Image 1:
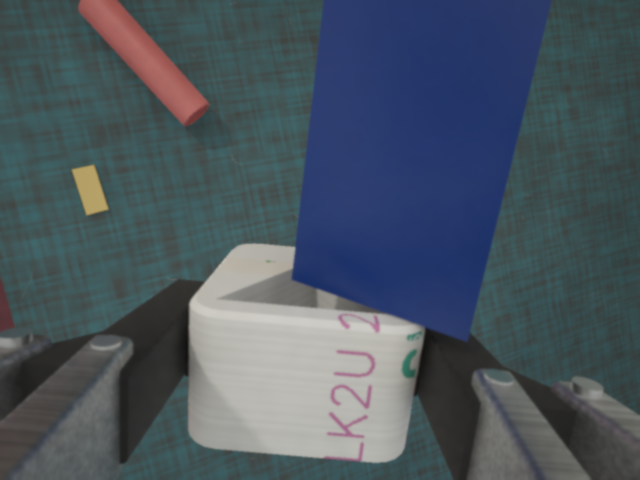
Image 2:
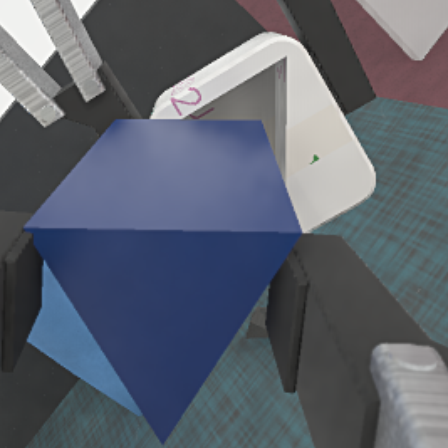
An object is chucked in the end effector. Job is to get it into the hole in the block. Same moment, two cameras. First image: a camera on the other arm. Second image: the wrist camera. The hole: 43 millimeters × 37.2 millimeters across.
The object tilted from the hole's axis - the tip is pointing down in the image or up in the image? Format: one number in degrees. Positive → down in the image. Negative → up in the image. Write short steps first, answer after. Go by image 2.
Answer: Tip at (188, 160)
50 mm back along its center line: (178, 211)
If it were straight, that would be at (186, 209)
The difference has a component of 1.5 px down in the image
At about 4.28 px/mm, that's 1.5 / 4.28 = 0.4 mm
Its rear end leans asin(0.4 / 50) = 0° that way
=> 0

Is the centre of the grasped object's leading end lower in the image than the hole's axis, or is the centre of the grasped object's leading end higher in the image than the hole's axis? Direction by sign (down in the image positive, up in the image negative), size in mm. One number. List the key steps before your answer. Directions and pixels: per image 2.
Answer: Tip at (188, 160), hole at (243, 130)
Gap along the axis ≈ 0.8 mm
Pushed straight in, it lands at (188, 159)
Its miss has a component of 29.9 px down in the image
Scale that way ≈ 3.32 px/mm
Offset = 29.9 / 3.32 = 9.0 mm
=> 9.0

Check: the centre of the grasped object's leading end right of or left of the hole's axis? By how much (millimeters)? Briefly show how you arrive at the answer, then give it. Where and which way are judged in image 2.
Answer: Tip at (188, 160), hole at (243, 130)
Gap along the axis ≈ 0.8 mm
Pushed straight in, it lands at (188, 159)
Its miss has a component of 55.5 px left
Scale that way ≈ 3.39 px/mm
Offset = 55.5 / 3.39 = 16.4 mm
=> 16.4 mm left

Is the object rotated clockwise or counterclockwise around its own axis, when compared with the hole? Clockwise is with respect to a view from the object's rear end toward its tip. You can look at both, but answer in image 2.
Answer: clockwise

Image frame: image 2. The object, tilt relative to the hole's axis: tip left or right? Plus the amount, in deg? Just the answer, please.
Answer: 2° right

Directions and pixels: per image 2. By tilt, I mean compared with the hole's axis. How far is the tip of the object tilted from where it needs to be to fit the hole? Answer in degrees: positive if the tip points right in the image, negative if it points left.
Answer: +2°
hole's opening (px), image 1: (314, 287)
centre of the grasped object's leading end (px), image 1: (390, 292)
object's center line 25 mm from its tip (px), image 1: (409, 192)
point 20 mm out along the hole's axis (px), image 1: (322, 208)
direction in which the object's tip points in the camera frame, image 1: [-0.13, 0.96, 0.26]
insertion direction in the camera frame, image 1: [-0.09, 0.96, 0.25]
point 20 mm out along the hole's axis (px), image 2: (249, 143)
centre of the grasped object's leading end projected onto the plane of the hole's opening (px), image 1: (390, 296)
